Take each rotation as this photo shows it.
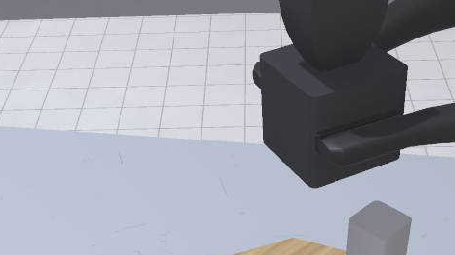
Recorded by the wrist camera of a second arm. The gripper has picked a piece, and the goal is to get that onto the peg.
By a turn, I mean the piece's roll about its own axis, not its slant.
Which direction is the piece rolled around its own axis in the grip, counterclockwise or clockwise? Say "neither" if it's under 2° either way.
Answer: counterclockwise

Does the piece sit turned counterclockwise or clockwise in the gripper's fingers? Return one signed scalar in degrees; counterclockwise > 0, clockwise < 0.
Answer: 3
